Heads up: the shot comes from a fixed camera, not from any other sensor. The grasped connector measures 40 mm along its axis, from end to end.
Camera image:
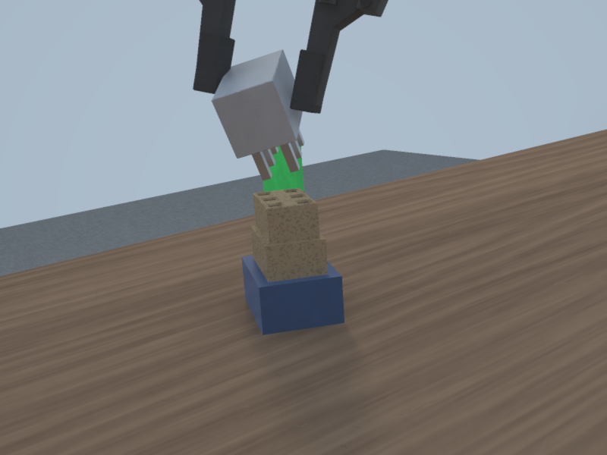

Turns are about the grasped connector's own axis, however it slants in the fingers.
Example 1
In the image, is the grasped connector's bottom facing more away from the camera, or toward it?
away
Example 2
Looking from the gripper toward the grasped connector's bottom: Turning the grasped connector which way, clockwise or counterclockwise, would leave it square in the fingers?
clockwise
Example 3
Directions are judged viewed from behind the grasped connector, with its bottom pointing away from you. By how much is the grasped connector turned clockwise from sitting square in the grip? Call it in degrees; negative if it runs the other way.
-14
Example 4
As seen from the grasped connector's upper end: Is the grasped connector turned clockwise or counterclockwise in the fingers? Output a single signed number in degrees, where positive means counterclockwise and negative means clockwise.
+14
